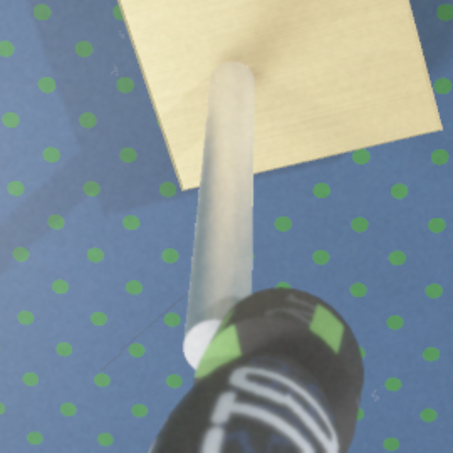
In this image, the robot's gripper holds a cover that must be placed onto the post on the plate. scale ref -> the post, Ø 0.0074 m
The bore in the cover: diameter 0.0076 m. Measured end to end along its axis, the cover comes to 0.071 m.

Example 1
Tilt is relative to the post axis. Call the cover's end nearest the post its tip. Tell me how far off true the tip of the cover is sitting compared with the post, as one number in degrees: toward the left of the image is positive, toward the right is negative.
-10°
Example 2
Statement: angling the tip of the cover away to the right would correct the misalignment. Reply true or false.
false
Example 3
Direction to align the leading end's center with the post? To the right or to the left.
Left
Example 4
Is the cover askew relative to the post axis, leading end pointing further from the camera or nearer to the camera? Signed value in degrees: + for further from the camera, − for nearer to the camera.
+19
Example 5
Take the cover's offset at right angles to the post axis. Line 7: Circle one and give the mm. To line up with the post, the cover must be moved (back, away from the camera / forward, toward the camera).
Back, away from the camera, 0.8 mm
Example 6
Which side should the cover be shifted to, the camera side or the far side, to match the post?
The far side, 0.8 mm.
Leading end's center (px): (286, 365)
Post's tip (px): (217, 348)
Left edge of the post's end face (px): (183, 347)
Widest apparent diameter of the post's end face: 67 px
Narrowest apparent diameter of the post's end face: 56 px
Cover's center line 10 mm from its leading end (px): (271, 408)
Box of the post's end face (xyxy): [183, 320, 250, 376]
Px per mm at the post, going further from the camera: 7.7
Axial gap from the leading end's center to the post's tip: 3.0 mm
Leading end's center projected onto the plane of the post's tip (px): (286, 344)
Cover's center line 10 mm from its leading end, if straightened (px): (289, 442)
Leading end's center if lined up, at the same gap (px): (216, 369)
